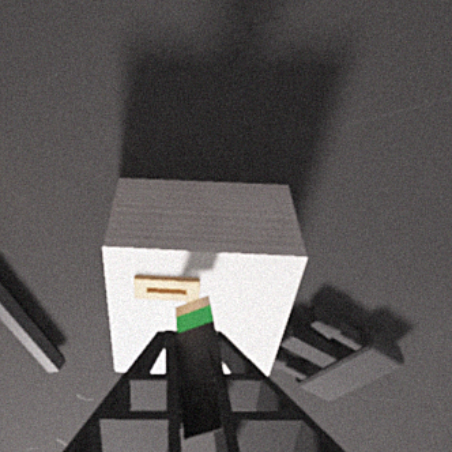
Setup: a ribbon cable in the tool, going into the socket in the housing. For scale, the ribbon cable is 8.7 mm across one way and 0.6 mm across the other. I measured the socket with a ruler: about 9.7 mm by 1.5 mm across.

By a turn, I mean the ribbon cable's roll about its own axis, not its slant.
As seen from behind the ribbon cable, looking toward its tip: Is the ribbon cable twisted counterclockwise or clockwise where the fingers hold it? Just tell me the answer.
Counterclockwise
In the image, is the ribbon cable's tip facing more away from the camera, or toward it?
Away
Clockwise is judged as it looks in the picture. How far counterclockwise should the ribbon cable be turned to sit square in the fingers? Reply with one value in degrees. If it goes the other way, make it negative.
-24
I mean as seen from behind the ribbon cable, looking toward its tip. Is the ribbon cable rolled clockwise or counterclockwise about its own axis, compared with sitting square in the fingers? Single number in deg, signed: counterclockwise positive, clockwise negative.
24
